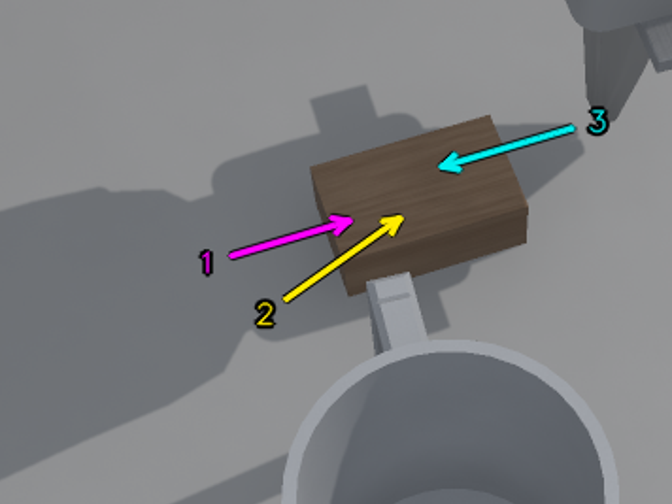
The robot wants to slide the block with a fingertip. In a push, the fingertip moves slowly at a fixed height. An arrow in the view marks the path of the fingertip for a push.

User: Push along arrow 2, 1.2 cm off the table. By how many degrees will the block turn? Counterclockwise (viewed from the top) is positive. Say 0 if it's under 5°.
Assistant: 0
